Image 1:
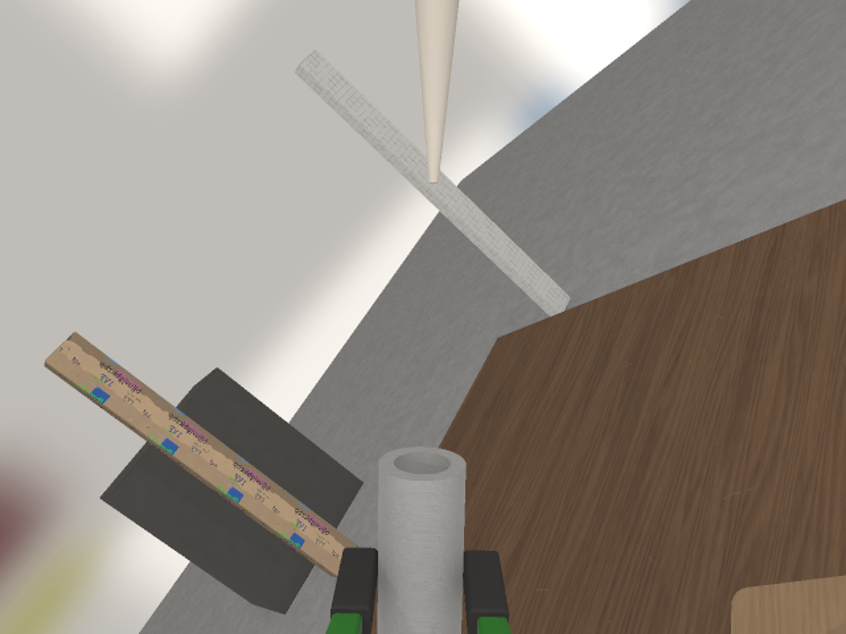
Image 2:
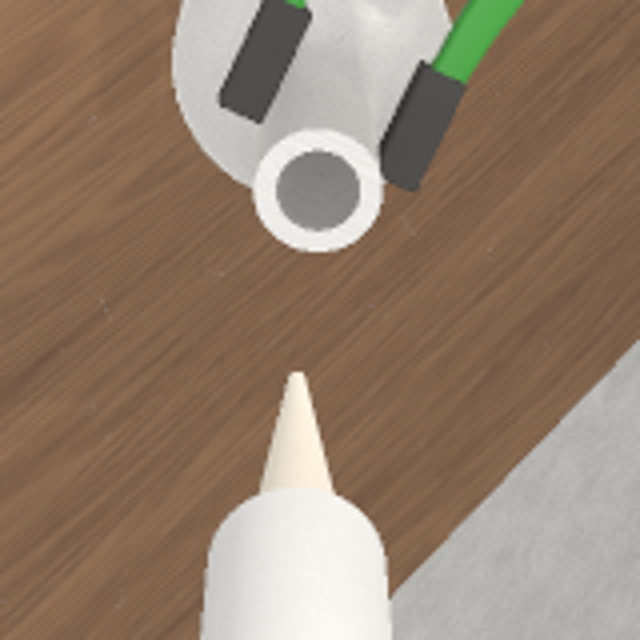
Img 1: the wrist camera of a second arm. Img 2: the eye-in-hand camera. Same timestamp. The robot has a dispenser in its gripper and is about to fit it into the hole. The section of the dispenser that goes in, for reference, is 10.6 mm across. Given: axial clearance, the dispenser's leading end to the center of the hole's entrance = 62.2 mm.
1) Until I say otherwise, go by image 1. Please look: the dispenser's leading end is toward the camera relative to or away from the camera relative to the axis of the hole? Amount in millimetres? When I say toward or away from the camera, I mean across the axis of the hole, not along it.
Away, 4.6 mm
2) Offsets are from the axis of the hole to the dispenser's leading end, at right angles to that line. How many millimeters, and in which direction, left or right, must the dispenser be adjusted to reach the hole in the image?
1.4 mm, left
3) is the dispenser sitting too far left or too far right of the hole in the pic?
too far right
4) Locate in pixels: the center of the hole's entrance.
(422, 462)
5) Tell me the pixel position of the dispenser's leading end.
(433, 182)
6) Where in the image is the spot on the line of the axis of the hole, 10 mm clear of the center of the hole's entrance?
(423, 420)
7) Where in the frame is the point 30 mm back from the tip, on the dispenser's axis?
(436, 37)
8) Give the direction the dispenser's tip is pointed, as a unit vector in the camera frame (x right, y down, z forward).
[-0.01, 0.99, 0.15]
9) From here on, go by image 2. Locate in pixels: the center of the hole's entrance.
(318, 191)
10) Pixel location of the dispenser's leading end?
(296, 380)
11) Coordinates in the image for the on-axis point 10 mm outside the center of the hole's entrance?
(318, 212)
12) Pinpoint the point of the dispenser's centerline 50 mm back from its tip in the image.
(296, 591)
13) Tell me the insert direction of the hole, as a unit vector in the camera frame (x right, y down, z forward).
[0.00, -0.27, 0.96]
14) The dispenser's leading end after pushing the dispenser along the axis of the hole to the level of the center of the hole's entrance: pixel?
(296, 213)
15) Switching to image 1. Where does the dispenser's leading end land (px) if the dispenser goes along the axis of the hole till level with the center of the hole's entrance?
(428, 455)
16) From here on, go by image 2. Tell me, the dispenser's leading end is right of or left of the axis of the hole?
Left
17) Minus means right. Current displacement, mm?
3.3 mm
